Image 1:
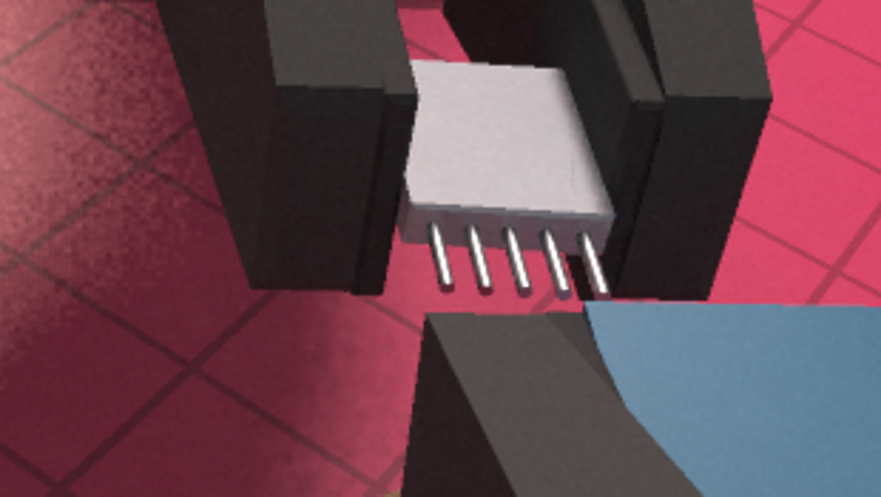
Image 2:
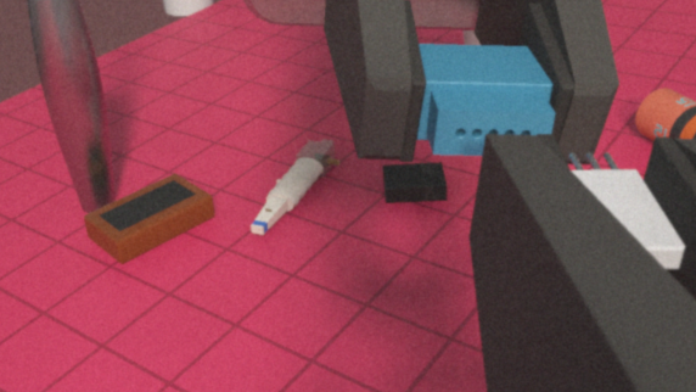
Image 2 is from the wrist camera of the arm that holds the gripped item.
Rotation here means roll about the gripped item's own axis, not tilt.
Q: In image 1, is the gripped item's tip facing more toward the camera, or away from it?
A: Toward
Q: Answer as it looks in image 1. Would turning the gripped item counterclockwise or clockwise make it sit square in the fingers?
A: Counterclockwise
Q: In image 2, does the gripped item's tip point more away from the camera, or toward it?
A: Away
